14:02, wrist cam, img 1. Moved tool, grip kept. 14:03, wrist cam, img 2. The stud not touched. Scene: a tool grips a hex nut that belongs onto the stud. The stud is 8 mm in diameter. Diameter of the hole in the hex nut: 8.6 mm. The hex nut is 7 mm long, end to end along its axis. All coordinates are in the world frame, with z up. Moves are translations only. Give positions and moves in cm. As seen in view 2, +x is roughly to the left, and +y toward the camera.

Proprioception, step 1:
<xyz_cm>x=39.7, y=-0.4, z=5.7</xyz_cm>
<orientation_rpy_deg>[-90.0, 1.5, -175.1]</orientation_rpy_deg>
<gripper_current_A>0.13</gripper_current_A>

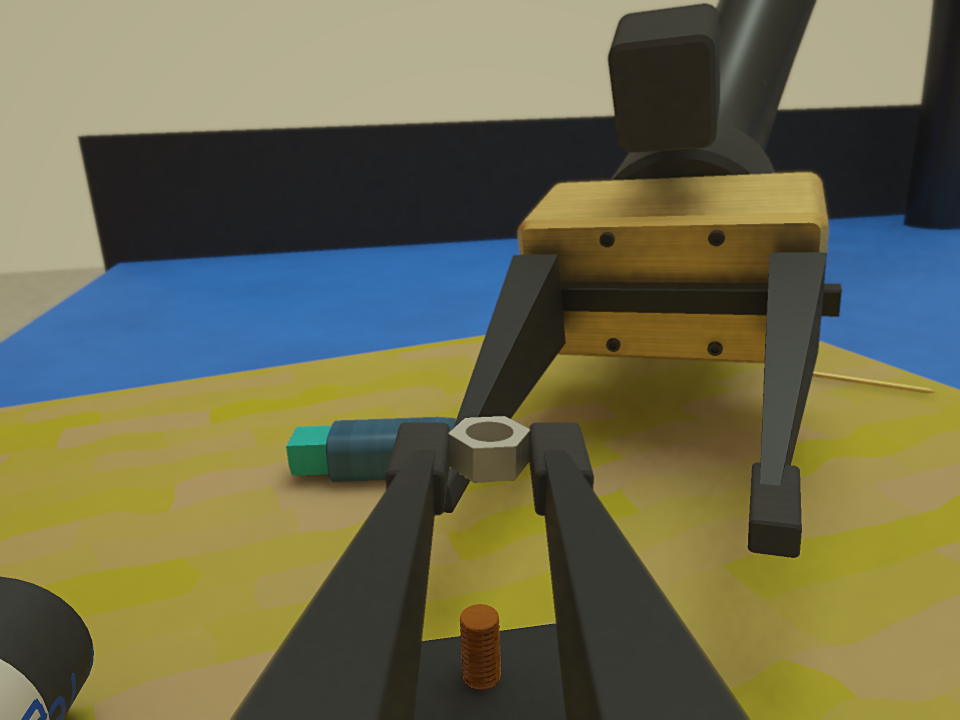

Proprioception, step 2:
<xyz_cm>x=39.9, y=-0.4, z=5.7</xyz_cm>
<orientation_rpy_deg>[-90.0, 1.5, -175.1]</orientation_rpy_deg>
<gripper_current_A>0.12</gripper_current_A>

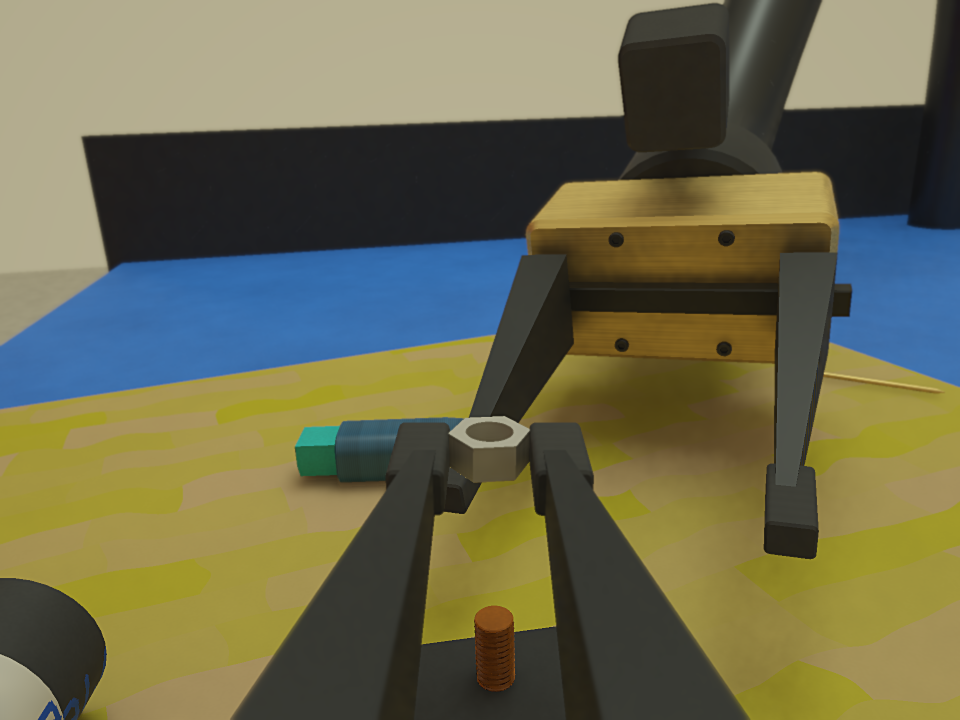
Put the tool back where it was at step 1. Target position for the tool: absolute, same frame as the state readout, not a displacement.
x=39.7, y=-0.4, z=5.7
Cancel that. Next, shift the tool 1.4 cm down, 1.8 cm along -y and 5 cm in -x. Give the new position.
x=34.9, y=-2.2, z=4.3
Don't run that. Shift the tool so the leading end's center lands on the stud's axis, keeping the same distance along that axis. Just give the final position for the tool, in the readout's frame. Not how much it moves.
x=39.9, y=-0.4, z=5.7
